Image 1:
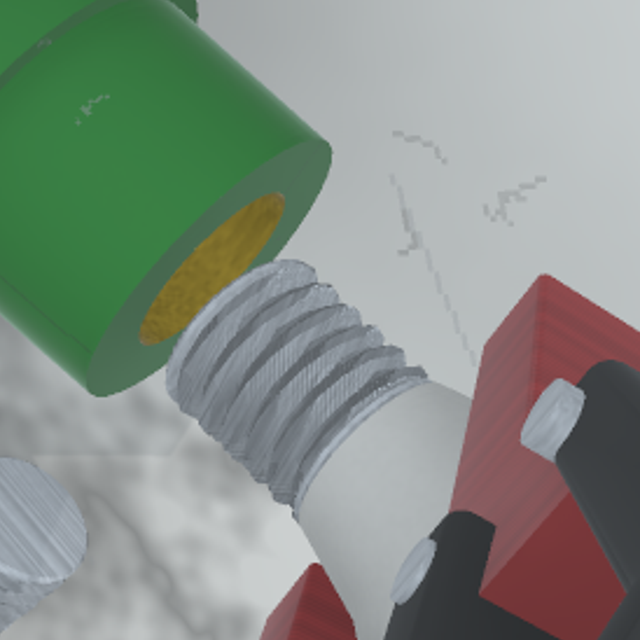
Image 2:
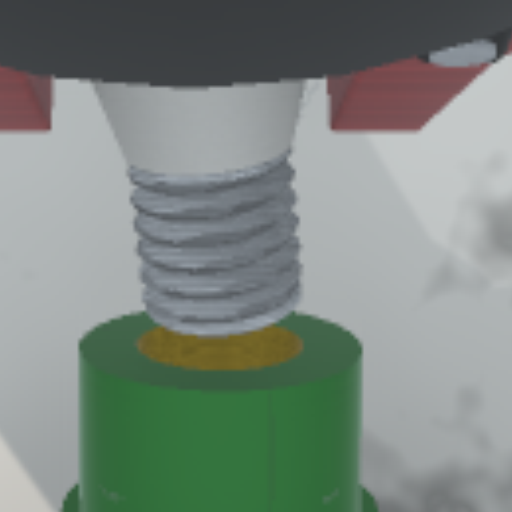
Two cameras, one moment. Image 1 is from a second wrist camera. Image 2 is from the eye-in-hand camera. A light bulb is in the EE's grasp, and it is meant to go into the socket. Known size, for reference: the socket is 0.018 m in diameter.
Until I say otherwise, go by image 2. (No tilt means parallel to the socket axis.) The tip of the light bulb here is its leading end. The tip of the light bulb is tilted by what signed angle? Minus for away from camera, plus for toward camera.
-11°
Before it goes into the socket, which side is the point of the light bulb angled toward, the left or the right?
It's angled toward the right.
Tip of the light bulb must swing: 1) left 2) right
1
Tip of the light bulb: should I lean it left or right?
Left.
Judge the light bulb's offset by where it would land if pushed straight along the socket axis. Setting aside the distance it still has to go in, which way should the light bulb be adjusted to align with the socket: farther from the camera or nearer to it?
Farther
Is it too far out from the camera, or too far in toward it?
Too far in toward the camera, 4 mm.
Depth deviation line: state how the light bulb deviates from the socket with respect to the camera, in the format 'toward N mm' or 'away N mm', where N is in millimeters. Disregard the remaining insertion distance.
toward 4 mm
